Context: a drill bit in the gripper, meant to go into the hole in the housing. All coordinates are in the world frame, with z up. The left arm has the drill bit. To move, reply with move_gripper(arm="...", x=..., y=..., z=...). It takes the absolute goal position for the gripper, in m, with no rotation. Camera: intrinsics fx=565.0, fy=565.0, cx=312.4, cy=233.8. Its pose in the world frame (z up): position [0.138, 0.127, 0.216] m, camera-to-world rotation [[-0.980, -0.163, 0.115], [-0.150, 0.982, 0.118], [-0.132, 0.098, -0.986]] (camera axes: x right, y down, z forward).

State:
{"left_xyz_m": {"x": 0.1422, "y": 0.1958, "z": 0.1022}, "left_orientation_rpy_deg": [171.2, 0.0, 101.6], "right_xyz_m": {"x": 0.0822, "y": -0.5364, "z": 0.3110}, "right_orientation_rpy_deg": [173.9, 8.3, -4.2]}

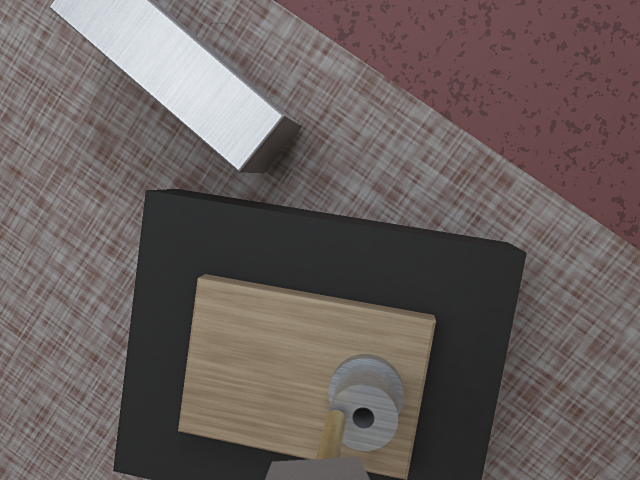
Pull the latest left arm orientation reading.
[171.2, 0.0, 101.6]

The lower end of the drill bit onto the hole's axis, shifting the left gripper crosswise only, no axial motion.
move_gripper(arm="left", x=0.1347, y=0.1949, z=0.1022)

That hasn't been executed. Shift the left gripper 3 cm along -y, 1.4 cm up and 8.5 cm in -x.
move_gripper(arm="left", x=0.0572, y=0.1658, z=0.1162)
